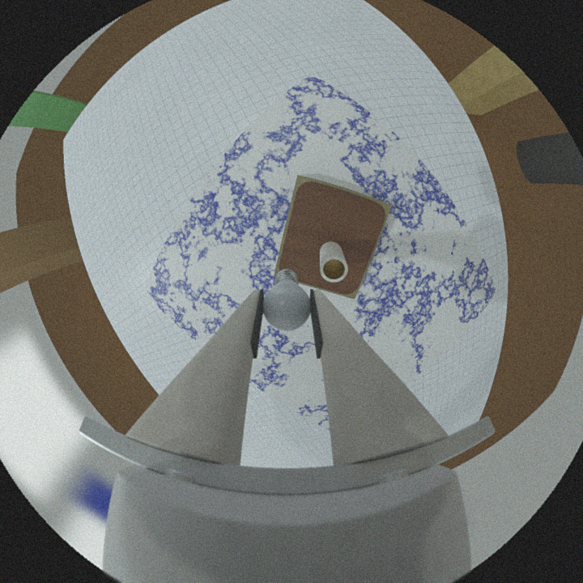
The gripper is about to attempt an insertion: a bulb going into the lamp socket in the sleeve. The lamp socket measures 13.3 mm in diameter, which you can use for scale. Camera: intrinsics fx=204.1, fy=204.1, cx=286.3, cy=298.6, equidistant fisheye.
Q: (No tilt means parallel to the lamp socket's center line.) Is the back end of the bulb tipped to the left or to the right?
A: right
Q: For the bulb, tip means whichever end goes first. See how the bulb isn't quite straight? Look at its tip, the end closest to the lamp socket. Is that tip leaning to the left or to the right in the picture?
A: Left
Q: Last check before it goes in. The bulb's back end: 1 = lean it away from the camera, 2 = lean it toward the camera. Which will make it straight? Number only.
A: 2
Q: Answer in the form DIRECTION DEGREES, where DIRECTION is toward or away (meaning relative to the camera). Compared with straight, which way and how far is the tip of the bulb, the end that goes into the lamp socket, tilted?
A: toward 4
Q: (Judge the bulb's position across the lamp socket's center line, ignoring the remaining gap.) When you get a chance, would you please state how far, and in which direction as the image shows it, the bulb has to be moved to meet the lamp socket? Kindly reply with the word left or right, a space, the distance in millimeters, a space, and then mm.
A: right 26.3 mm
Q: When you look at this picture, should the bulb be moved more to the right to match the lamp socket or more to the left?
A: right
